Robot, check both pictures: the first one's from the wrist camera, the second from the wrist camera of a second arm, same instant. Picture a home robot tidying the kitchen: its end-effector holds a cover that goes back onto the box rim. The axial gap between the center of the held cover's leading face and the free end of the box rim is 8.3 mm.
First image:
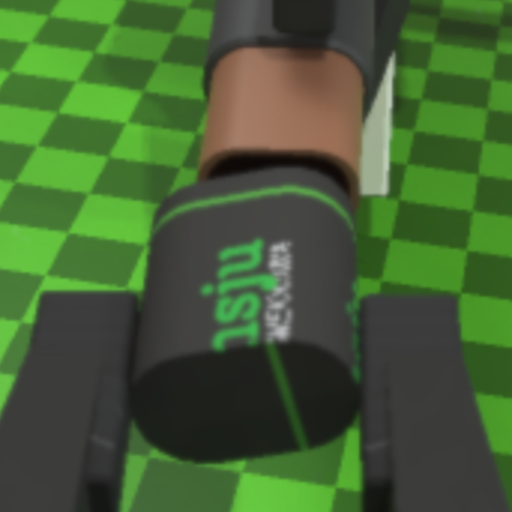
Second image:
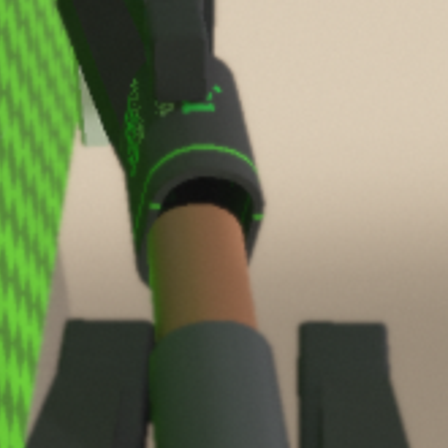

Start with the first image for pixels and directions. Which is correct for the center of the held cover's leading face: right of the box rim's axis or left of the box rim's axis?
Left
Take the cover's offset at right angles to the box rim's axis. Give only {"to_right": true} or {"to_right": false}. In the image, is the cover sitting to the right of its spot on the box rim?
{"to_right": false}
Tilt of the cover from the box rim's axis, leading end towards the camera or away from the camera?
Towards
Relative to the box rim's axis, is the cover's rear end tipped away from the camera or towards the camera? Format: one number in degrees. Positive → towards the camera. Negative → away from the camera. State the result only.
-2
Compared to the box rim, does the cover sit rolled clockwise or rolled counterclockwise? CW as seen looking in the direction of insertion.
Counterclockwise
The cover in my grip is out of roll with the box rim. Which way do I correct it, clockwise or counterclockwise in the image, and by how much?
Clockwise, by 13°.
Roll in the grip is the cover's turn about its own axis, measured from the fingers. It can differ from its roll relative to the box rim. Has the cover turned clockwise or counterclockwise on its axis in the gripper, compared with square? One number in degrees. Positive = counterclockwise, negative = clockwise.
13
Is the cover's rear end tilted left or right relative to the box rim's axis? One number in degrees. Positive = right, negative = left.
2
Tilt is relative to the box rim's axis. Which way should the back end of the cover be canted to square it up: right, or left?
It should be canted left.
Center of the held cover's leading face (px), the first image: (253, 228)
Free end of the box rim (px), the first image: (277, 191)
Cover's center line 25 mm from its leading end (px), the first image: (245, 395)
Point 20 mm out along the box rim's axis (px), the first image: (267, 308)
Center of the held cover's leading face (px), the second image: (200, 237)
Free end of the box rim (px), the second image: (196, 267)
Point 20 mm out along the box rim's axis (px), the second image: (183, 169)
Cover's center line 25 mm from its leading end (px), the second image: (178, 121)
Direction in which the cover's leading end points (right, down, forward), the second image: [0.16, 0.67, -0.72]
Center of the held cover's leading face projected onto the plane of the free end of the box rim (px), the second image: (206, 280)
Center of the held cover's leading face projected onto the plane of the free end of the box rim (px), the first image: (258, 182)
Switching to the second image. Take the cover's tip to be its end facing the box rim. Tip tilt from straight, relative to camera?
2° away from the camera.
